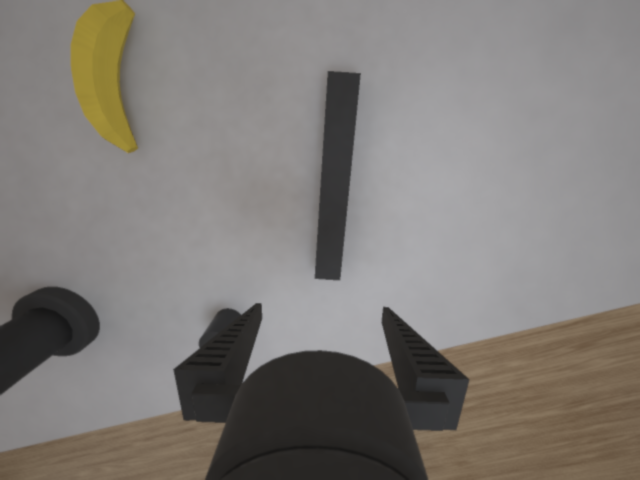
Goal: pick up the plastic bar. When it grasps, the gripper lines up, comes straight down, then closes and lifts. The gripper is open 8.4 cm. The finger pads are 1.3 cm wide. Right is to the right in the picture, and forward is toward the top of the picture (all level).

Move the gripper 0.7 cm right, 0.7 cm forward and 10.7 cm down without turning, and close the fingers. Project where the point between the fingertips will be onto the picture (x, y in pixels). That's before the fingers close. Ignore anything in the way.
(330, 249)

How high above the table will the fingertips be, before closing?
1.2 cm

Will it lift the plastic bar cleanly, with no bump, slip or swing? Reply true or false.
true

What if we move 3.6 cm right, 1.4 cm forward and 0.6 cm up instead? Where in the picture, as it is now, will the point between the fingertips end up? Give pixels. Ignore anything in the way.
(376, 300)

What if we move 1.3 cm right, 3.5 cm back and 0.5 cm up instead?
(339, 358)
